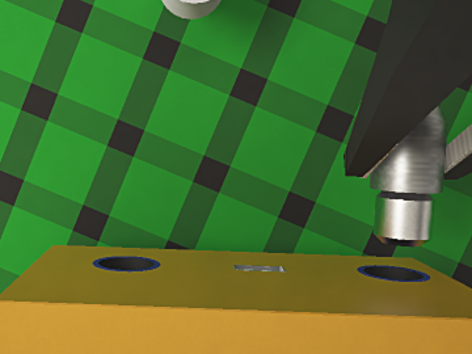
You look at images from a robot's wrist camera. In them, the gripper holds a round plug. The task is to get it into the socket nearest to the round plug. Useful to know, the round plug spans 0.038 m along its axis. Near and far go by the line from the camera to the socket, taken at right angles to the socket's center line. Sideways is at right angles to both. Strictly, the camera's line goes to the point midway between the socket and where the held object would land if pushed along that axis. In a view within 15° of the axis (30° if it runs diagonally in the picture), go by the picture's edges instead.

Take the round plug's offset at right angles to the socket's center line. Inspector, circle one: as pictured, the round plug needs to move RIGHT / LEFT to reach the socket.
Left
